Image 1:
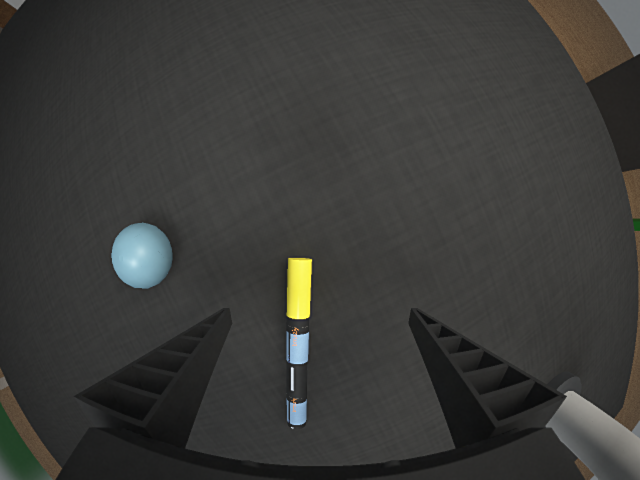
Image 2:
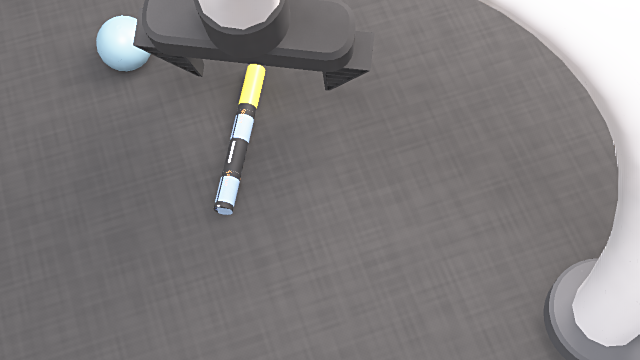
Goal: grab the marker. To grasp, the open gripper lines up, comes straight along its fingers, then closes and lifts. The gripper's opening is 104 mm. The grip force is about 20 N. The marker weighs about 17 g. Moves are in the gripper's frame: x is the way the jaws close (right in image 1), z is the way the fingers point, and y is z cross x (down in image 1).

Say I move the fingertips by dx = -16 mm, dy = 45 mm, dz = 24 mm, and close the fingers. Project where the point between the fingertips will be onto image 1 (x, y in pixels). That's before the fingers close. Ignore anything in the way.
(298, 351)

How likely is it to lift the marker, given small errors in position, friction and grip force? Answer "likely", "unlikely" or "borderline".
likely
